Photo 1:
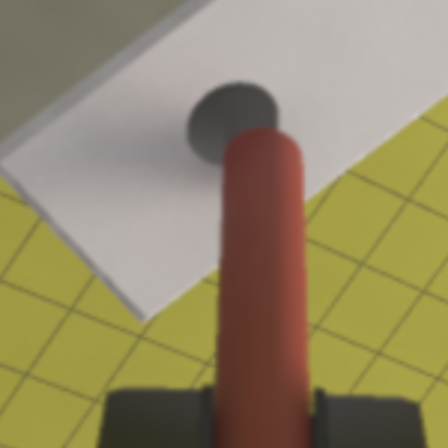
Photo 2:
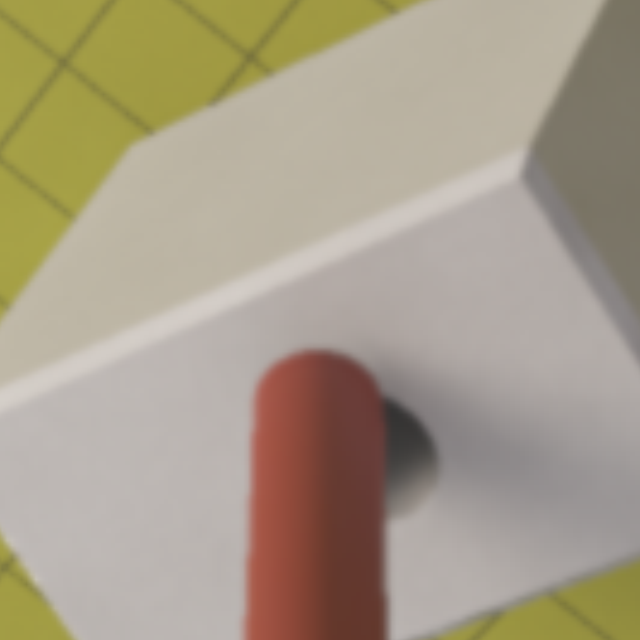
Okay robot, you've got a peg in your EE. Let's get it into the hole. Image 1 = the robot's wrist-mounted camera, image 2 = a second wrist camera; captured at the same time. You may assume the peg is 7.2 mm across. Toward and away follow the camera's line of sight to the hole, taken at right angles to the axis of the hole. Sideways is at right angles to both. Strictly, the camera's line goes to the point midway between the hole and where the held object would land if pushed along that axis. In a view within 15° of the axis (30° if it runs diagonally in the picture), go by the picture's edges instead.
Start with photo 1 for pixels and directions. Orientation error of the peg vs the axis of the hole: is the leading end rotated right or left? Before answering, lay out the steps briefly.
Leading end at (263, 162)
30 mm back along its center line: (262, 377)
If it were straight, that would be at (376, 364)
The difference has a component of 105.8 px left
At about 13.34 px/mm, that's 105.8 / 13.34 = 7.9 mm
Its tail end leans asin(7.9 / 30) = 15° that way, so its leading end points right
Final answer: Right

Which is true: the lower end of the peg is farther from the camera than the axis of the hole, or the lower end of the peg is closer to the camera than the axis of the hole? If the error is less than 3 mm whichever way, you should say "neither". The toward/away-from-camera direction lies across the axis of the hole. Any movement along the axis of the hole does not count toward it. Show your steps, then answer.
Photo 1: leading end at (263, 162), hole at (233, 124)
Photo 2: leading end at (317, 405), hole at (365, 456)
Let g be the gap along the axis, d the offset away from photo 1's camera, and s the offset to the right in photo 1
s ≈ 0.7 mm
In photo 1 it looks 4.2 mm out along the axis: 0.56 g + 0.83 d = 4.2
In photo 2 it looks -1.2 mm out along the axis: 0.6 g - 0.55 d + 0.58 s = -1.2
Solving: g = 1.2 mm, d = 4.2 mm
Final answer: Farther

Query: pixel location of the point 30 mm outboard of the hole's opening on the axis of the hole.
(342, 321)

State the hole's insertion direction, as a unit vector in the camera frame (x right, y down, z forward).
[-0.29, -0.41, 0.87]

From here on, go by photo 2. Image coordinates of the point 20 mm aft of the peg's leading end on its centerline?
(316, 625)

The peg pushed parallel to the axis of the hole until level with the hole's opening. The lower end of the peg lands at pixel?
(324, 394)

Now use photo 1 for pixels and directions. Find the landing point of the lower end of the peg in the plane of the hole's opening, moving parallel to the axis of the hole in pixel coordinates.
(259, 155)

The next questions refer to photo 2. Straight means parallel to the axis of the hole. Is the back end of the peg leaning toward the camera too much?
Yes

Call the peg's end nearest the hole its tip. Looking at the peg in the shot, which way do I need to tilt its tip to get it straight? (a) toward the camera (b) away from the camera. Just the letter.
a
